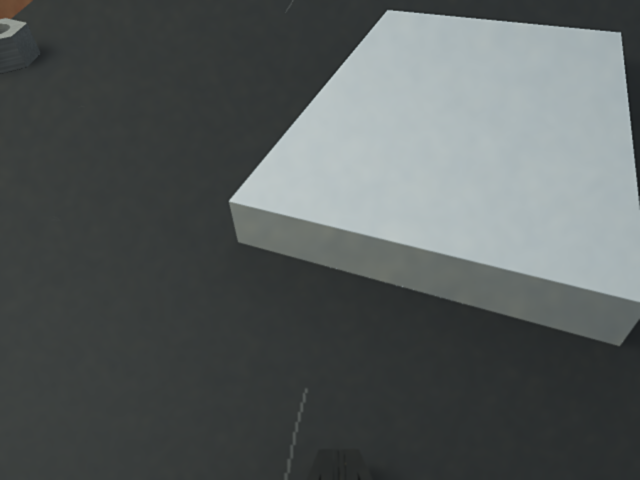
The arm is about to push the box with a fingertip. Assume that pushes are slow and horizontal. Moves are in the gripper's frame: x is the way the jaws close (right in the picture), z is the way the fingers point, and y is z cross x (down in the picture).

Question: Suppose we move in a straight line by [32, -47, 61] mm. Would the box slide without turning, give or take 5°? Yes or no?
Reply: Yes
